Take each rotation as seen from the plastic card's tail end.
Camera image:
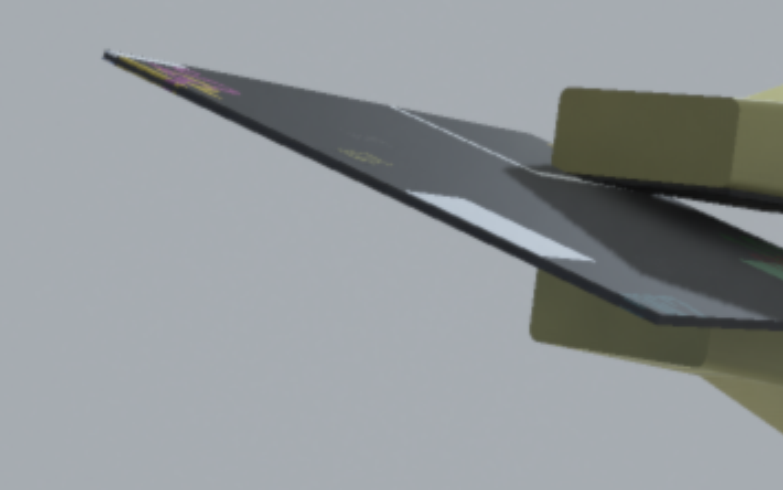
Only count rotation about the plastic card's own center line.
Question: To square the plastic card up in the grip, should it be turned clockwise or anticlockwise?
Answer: clockwise

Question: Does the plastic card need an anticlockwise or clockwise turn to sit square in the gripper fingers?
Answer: clockwise

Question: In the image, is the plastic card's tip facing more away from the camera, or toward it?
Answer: toward
